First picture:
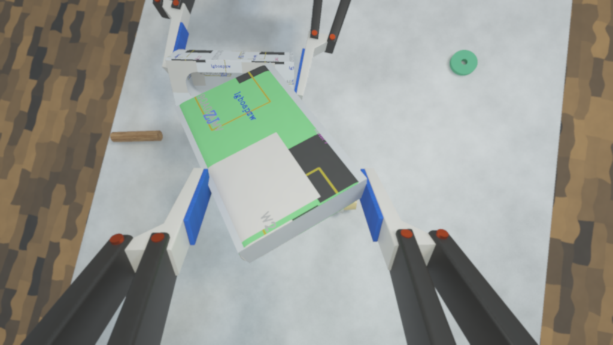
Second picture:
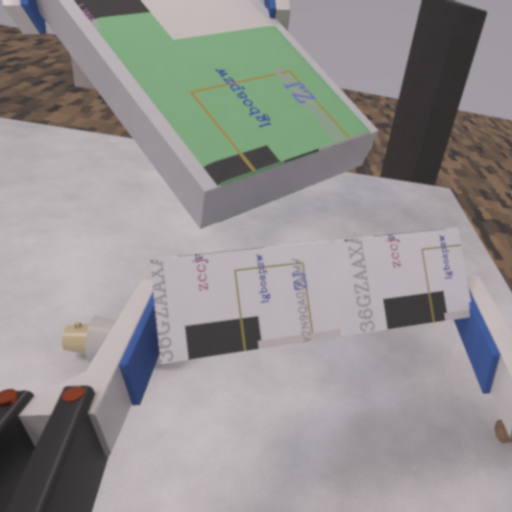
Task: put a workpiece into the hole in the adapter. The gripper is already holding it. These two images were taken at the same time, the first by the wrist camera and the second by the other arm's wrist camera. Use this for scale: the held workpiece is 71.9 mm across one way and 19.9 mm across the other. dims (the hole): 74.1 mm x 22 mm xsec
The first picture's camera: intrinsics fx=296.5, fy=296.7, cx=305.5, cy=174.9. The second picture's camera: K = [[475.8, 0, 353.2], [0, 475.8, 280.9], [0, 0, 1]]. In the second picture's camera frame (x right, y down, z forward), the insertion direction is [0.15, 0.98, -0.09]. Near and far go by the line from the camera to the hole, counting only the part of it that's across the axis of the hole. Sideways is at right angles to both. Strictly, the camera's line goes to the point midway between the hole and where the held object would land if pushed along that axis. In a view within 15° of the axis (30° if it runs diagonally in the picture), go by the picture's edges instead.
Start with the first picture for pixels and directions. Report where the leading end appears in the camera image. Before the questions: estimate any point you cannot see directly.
(227, 94)
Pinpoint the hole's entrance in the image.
(235, 87)
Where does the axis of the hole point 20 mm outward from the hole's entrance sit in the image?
(231, 96)
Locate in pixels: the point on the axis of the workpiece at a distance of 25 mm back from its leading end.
(241, 116)
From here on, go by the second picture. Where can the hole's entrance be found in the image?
(302, 254)
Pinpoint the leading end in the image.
(297, 175)
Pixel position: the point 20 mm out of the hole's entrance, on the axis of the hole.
(294, 197)
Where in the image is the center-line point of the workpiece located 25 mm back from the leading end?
(255, 125)
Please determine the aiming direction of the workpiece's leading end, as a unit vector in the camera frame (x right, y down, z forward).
[0.61, 0.76, -0.22]
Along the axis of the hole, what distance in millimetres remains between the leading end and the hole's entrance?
26 mm
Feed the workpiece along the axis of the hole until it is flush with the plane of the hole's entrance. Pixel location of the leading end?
(308, 251)
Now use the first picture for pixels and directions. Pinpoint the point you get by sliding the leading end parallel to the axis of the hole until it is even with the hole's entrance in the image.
(233, 82)
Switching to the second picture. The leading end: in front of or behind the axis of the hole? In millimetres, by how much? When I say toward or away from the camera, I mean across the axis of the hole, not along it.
4 mm in front
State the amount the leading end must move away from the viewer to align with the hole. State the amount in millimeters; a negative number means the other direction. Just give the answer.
4
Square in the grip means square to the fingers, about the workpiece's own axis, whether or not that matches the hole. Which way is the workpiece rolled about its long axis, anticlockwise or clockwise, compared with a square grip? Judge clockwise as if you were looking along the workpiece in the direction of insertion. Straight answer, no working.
Anticlockwise
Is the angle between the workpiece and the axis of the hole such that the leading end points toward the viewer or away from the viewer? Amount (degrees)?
12° toward
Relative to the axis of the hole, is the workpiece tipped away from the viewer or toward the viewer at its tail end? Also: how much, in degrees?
12° away
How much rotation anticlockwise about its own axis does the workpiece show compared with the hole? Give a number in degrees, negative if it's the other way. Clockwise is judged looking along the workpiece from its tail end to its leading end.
16
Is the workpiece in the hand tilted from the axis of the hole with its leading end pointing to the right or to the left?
Right
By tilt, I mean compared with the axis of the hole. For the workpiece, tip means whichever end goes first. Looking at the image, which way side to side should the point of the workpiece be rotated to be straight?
Left
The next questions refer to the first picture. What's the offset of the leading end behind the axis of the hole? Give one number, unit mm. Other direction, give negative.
-3
